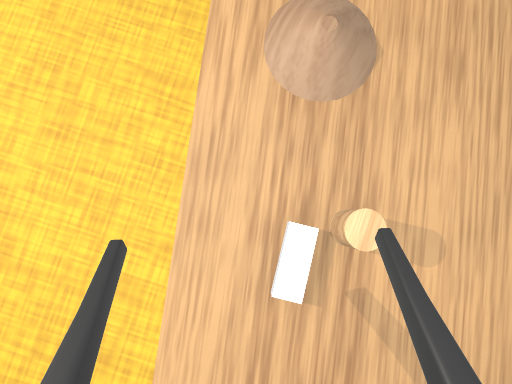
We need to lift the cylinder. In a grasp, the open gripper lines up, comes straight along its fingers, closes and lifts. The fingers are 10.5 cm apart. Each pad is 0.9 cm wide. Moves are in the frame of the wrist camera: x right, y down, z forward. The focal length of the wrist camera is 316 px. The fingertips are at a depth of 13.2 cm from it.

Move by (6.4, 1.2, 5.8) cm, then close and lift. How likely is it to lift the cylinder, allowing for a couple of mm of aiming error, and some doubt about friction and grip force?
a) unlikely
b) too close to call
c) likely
b
